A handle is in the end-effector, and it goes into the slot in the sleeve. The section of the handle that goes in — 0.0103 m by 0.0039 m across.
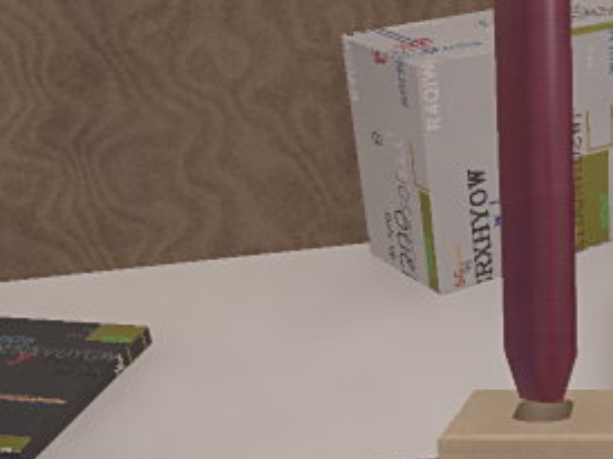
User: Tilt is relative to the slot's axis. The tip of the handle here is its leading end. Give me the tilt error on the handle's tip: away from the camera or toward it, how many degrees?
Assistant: Toward the camera, 5°
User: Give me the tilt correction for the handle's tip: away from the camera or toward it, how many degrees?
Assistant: Away from the camera, 5°
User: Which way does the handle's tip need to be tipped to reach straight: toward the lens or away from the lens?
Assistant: Away from the lens, by 5°.
